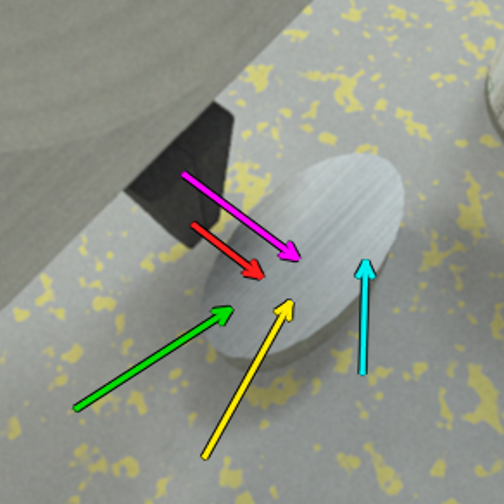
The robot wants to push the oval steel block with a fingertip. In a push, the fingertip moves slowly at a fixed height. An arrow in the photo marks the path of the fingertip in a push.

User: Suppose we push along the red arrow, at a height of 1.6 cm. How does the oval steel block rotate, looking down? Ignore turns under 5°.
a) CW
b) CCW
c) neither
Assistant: b
